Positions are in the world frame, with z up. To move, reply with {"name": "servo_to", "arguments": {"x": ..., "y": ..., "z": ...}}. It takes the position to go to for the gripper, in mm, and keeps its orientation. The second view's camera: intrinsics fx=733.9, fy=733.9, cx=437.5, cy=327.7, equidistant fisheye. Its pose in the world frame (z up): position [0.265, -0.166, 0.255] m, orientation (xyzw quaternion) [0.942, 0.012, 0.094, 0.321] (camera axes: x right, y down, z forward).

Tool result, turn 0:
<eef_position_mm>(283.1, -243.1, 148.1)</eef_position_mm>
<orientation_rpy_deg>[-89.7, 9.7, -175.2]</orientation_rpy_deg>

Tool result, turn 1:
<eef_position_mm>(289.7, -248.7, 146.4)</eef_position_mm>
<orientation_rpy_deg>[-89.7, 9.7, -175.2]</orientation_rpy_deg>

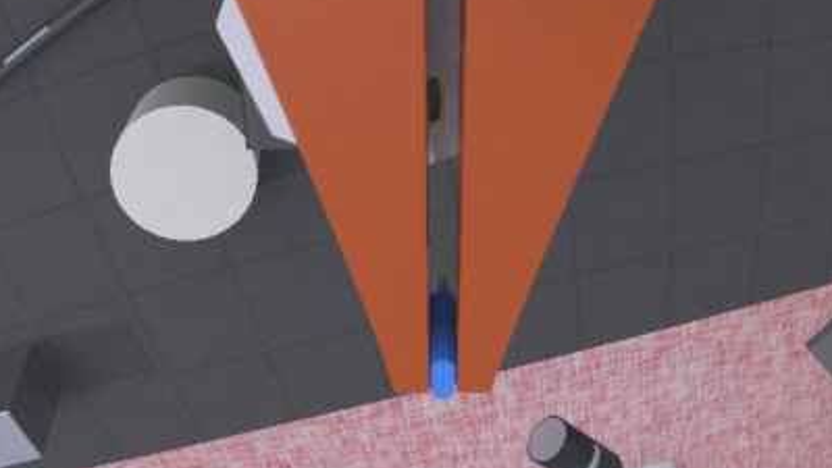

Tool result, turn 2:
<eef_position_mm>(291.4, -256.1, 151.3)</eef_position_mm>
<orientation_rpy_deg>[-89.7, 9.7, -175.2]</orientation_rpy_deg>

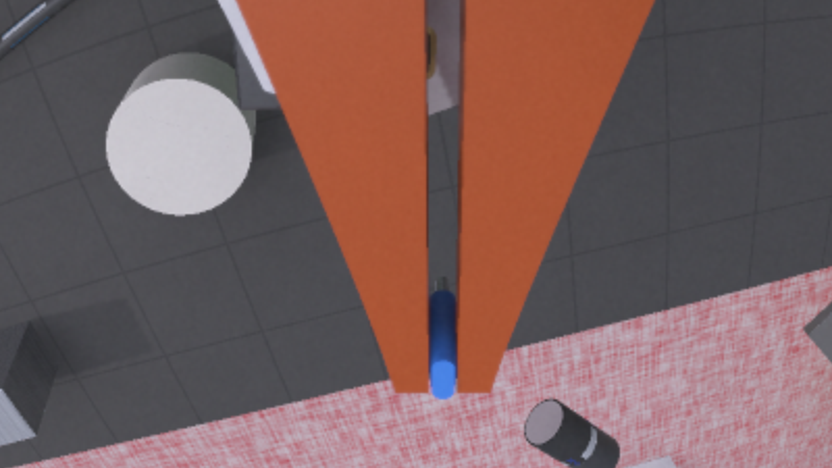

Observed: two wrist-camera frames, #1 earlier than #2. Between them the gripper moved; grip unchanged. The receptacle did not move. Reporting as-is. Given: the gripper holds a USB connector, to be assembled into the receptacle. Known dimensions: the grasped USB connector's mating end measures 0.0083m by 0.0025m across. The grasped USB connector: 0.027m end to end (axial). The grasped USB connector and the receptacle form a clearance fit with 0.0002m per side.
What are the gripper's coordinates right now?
(291.4, -256.1, 151.3)
